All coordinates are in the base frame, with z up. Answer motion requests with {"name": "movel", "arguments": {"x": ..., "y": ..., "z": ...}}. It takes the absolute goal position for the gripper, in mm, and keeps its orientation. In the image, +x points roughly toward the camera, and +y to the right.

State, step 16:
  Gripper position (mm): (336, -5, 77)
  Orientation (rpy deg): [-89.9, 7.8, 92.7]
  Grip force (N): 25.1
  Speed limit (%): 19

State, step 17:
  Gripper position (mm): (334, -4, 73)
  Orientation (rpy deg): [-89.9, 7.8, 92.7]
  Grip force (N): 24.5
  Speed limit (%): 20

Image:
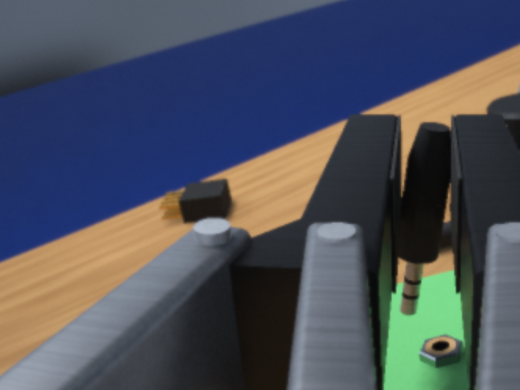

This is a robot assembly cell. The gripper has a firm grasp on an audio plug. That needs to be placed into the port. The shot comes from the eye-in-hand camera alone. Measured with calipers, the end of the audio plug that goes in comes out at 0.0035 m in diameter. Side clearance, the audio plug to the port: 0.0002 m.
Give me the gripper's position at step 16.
(336, -5, 77)
